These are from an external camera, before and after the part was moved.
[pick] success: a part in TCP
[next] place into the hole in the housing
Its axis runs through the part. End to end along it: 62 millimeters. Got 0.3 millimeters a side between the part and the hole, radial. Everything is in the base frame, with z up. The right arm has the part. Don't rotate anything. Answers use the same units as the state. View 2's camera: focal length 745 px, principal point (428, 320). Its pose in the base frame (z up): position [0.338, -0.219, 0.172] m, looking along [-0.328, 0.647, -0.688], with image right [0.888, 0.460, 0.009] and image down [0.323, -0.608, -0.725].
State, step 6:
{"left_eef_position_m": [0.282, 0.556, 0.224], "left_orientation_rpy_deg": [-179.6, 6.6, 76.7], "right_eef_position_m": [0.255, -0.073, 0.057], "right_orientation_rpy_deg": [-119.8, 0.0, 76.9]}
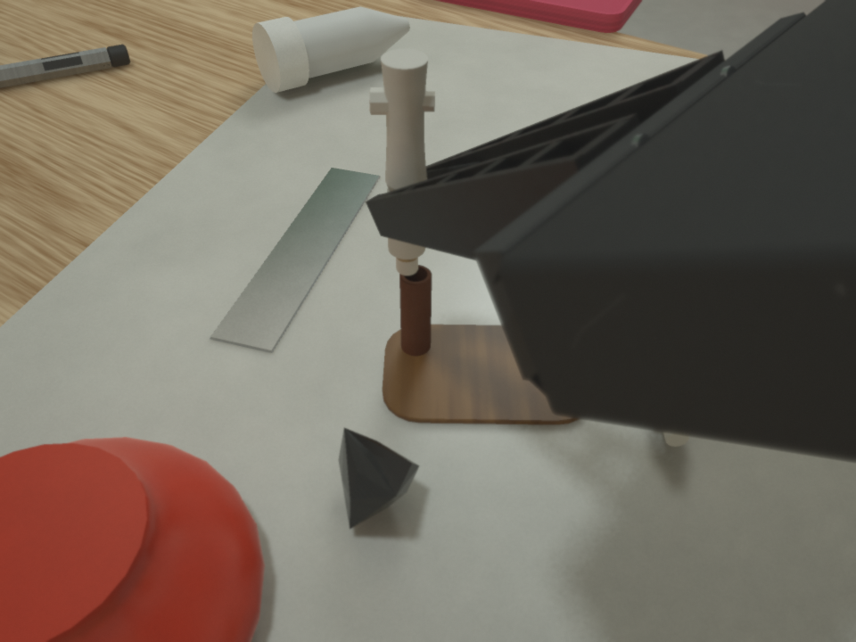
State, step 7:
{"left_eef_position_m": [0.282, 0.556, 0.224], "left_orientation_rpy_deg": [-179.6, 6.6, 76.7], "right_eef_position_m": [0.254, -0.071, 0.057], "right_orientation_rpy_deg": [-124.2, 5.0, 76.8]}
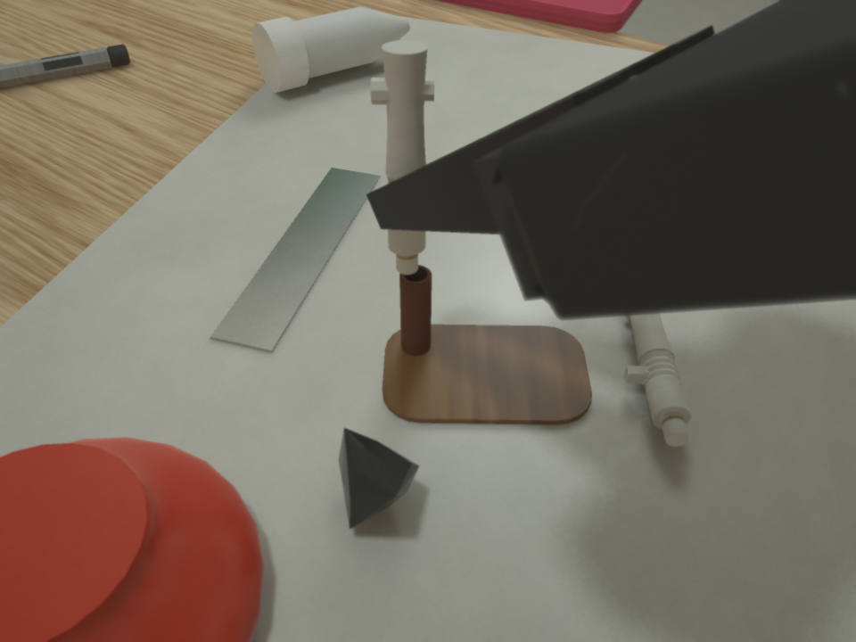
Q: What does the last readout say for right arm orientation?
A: [-124.2, 5.0, 76.8]
